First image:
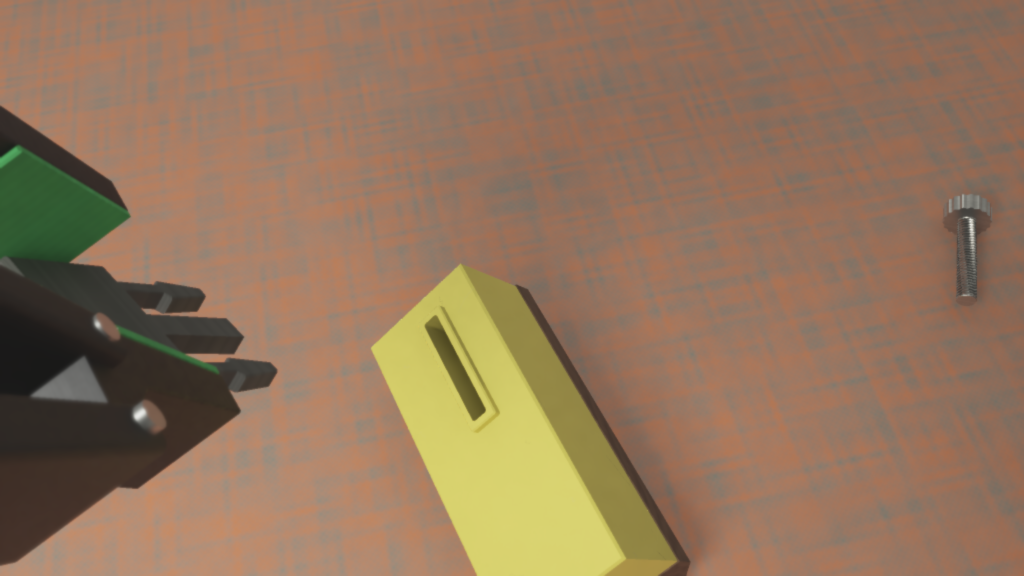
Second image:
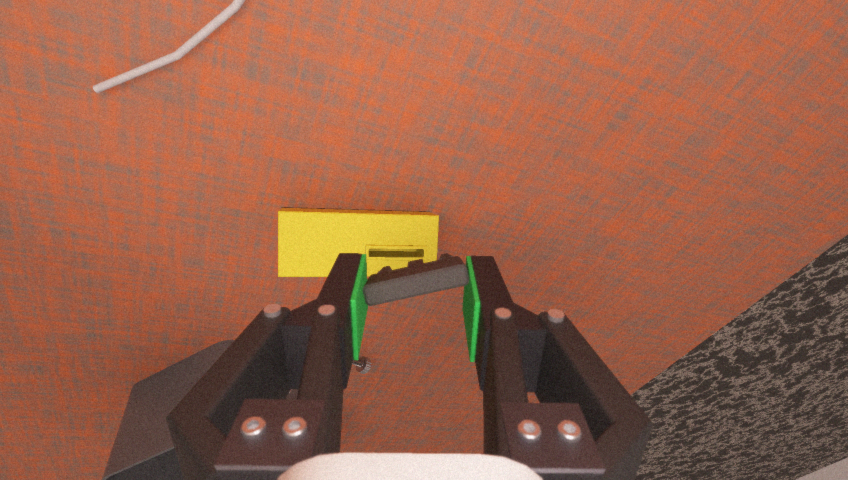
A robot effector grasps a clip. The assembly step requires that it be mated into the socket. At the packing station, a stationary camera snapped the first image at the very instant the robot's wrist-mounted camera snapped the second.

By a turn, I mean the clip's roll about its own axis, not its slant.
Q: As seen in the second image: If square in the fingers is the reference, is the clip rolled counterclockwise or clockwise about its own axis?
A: Counterclockwise
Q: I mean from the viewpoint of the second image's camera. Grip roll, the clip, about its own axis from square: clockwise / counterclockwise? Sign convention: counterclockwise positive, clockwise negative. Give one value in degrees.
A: 14
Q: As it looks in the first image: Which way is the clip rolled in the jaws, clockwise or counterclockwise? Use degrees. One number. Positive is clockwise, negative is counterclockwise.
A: -14
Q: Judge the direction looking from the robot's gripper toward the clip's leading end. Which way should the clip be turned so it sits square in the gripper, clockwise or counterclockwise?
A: Clockwise
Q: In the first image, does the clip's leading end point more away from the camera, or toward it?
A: Away
